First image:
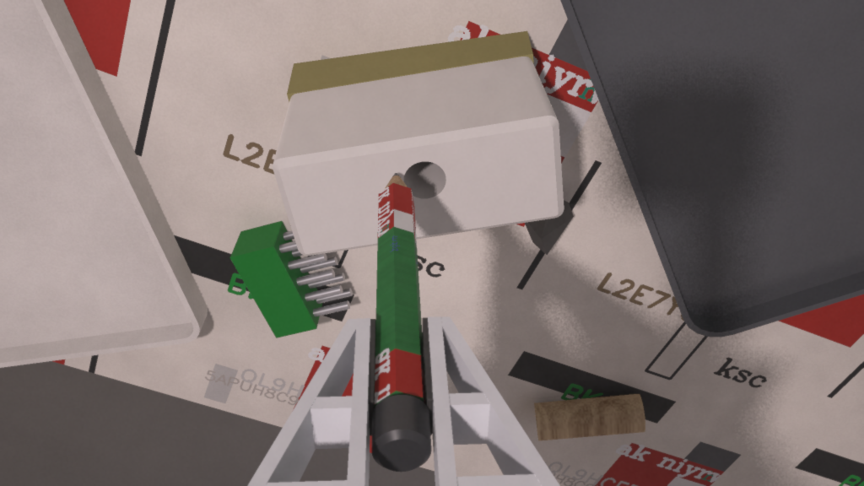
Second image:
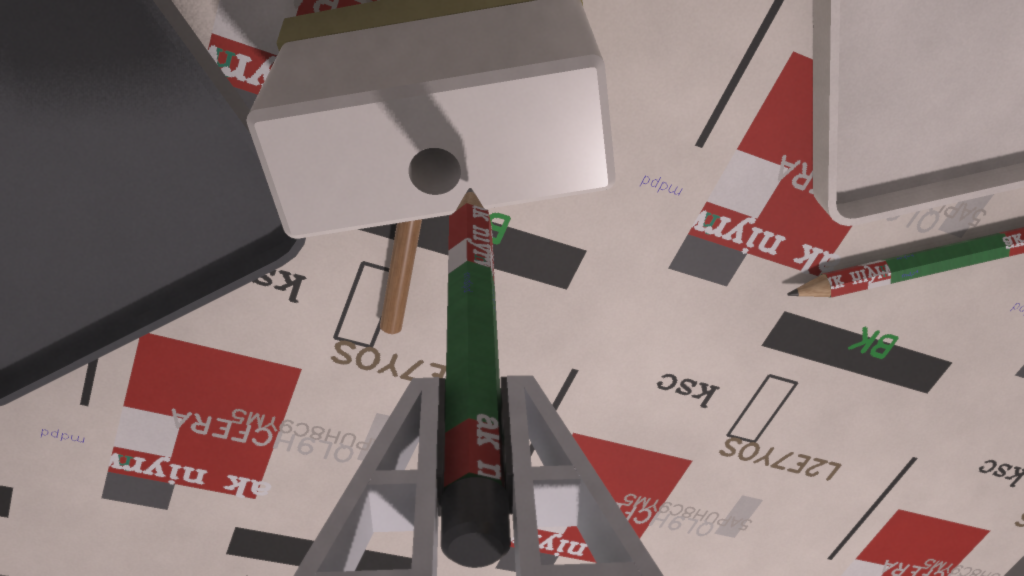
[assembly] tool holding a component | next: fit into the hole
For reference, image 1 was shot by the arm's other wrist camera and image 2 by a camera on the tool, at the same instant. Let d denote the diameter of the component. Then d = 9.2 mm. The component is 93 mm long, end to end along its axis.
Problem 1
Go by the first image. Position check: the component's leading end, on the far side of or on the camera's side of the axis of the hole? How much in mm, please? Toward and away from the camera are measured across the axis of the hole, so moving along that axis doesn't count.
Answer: Camera's side, 3.5 mm
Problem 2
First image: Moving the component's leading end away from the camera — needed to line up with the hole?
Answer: Yes
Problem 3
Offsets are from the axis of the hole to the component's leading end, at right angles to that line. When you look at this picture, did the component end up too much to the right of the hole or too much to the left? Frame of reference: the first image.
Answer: left
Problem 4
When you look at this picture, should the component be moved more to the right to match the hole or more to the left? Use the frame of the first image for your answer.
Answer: right
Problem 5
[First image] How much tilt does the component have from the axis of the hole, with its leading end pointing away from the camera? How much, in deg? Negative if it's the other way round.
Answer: 2.0
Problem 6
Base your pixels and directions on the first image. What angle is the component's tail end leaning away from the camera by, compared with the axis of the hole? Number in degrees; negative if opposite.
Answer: -2.0
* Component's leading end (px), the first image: (396, 174)
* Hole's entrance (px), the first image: (424, 180)
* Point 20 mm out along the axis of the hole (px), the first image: (428, 221)
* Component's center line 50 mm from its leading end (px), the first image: (398, 289)
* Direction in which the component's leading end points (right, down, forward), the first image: [-0.05, -0.54, 0.84]
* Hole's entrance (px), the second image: (434, 171)
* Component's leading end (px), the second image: (470, 189)
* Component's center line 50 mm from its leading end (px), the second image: (472, 338)
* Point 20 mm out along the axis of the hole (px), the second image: (432, 218)
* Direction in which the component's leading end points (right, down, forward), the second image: [-0.05, -0.59, 0.81]
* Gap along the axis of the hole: 2.3 mm
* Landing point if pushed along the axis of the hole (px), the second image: (470, 184)
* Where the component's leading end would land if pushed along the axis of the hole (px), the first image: (396, 170)
